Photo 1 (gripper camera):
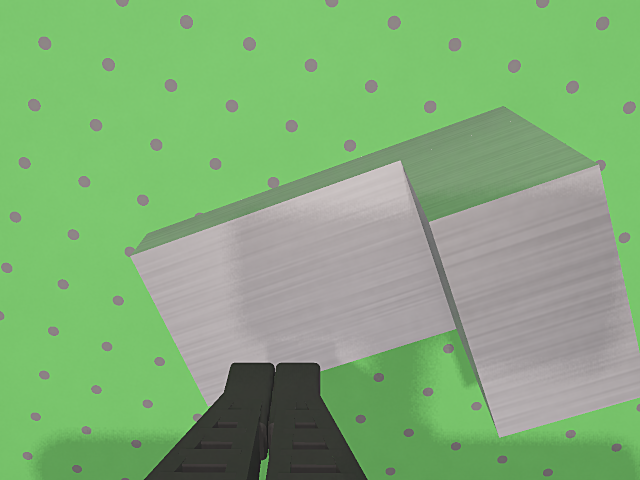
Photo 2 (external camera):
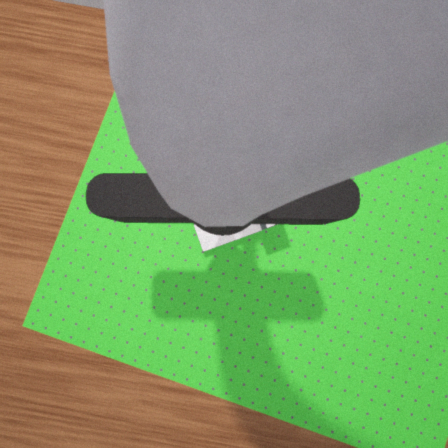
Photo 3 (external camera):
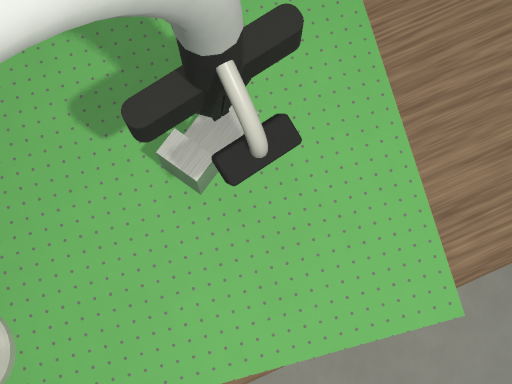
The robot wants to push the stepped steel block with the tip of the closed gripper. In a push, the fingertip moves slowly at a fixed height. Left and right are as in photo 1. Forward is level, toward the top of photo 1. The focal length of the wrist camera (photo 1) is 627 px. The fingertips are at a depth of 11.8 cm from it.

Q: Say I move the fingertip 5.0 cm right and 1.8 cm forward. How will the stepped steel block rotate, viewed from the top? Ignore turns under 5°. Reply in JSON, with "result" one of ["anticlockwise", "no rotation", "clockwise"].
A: {"result": "no rotation"}

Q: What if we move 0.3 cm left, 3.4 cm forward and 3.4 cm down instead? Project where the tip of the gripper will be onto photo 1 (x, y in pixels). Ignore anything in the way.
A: [270, 156]

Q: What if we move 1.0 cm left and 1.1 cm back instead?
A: [227, 424]

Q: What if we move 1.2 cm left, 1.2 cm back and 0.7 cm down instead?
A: [220, 410]

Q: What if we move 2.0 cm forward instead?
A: [272, 283]

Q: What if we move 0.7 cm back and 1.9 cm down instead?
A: [282, 355]

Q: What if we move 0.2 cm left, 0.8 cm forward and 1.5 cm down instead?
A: [269, 305]
